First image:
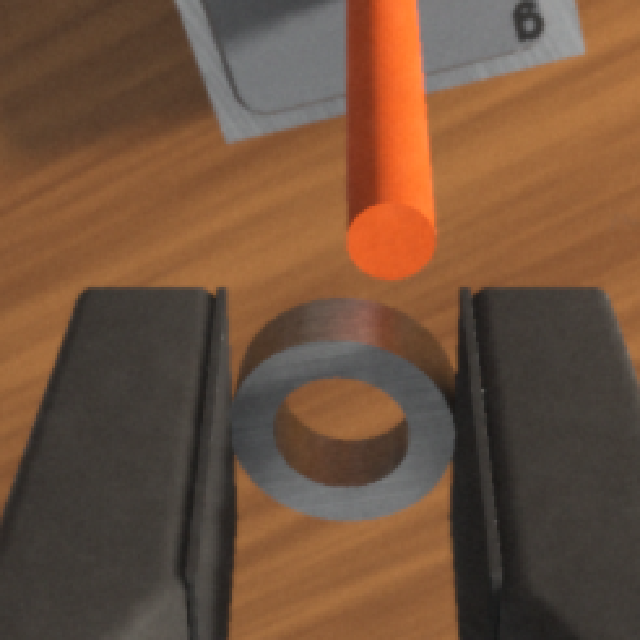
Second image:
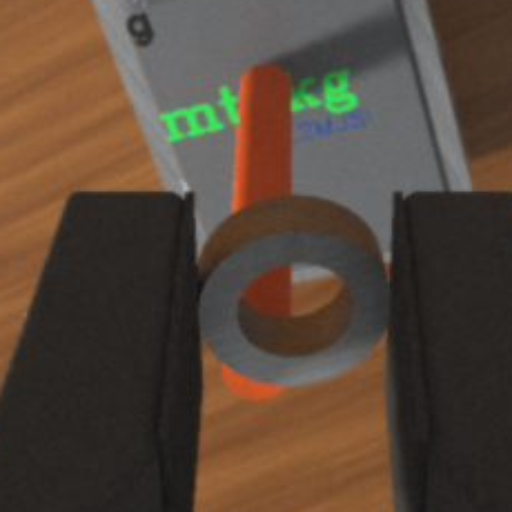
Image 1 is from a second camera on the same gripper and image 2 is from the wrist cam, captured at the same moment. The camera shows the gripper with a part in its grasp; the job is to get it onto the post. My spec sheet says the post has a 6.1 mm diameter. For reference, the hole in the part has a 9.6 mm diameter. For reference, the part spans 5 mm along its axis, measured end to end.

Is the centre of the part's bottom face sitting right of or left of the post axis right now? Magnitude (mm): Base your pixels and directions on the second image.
Right, 2.7 mm
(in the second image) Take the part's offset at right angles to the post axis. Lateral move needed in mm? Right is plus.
-2.7 mm
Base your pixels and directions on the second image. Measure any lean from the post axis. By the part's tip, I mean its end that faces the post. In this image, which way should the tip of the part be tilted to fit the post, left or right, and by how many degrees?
Right, 5 degrees
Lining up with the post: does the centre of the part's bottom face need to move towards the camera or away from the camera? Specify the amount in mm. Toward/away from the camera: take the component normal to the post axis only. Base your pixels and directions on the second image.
Away, 11.8 mm
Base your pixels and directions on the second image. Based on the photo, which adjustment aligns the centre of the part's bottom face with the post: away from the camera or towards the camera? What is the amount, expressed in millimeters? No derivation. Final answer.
Away, 11.8 mm
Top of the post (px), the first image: (391, 241)
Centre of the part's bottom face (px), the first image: (347, 387)
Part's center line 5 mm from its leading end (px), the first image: (341, 429)
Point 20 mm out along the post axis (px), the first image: (398, 419)
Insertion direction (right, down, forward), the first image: [0.00, -0.58, 0.82]
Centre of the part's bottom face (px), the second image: (290, 271)
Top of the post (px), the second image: (257, 373)
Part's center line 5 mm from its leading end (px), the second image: (295, 307)
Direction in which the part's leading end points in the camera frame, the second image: [-0.08, -0.58, 0.81]
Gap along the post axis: 0.8 mm
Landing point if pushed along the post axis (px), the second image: (290, 266)
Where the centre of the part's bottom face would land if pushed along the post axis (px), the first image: (347, 380)
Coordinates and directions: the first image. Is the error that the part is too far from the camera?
Yes
